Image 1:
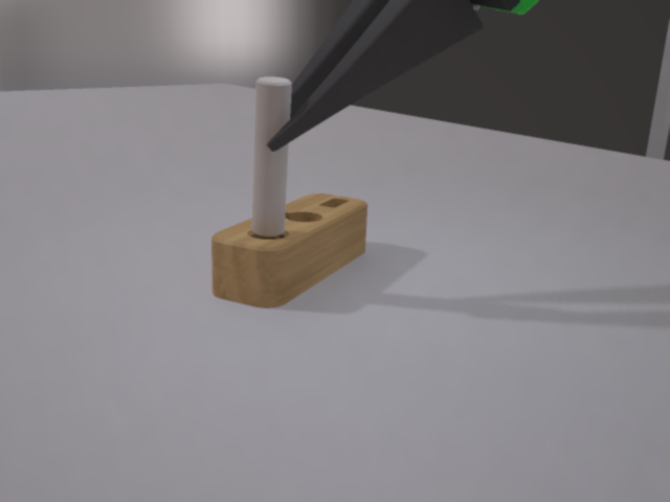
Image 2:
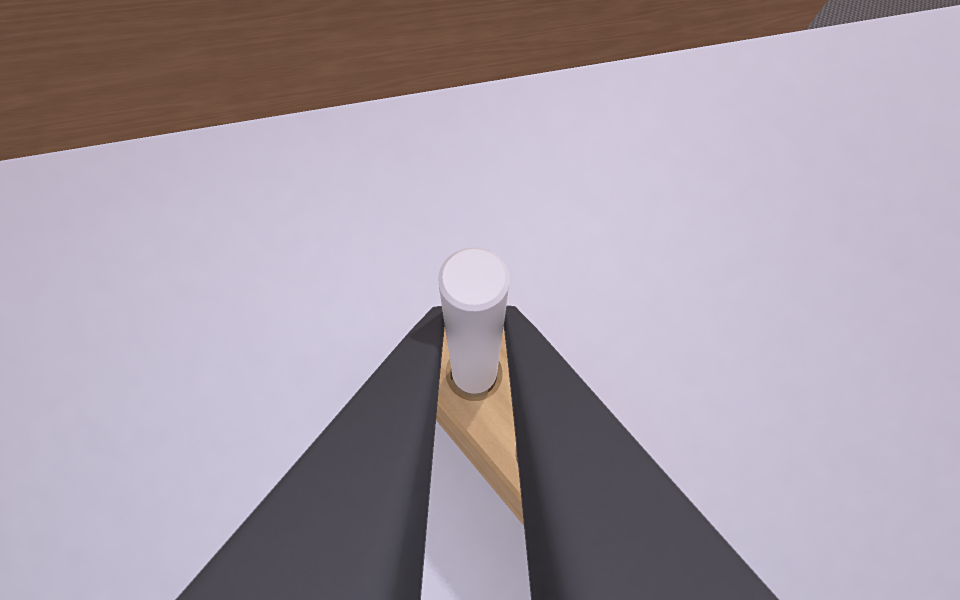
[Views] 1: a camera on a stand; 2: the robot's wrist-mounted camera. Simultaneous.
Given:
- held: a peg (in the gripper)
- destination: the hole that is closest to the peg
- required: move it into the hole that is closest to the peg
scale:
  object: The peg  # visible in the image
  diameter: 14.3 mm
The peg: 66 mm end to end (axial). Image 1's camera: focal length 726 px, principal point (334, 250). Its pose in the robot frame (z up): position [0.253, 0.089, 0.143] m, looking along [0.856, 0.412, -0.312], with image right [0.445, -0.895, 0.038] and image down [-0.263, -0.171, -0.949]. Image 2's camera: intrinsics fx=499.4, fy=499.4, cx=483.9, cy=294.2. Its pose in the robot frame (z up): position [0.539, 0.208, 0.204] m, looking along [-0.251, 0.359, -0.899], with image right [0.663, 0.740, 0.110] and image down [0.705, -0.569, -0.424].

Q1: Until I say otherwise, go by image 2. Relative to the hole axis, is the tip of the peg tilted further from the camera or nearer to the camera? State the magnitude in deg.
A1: Further, 2°
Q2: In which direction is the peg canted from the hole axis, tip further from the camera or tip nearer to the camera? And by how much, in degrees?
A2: Further, 2°
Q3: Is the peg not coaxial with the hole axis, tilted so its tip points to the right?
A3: Yes
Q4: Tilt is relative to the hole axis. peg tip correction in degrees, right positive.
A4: -5
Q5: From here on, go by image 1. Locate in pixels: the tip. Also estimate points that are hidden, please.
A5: (268, 231)
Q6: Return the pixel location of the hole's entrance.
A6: (268, 233)
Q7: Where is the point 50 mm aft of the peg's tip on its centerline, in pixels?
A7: (272, 119)
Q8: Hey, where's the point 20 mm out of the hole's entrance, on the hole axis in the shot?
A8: (268, 189)
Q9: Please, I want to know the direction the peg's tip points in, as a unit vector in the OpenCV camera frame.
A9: [-0.07, 0.92, 0.39]
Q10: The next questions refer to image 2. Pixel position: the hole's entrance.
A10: (474, 372)
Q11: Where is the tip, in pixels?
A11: (474, 372)
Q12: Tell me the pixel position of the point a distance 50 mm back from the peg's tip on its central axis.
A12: (474, 309)
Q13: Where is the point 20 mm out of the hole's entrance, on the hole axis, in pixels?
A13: (480, 352)
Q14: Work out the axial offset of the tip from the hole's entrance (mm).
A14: 0.7 mm
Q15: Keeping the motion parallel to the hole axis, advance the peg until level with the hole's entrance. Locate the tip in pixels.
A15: (474, 372)
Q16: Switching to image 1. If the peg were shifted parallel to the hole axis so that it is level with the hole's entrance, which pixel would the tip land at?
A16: (268, 233)
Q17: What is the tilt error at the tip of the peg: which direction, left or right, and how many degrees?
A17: Left, 2°
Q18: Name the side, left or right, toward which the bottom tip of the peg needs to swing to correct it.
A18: right
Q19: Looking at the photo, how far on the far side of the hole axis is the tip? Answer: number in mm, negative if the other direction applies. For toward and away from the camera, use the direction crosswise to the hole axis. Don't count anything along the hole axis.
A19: 0.0
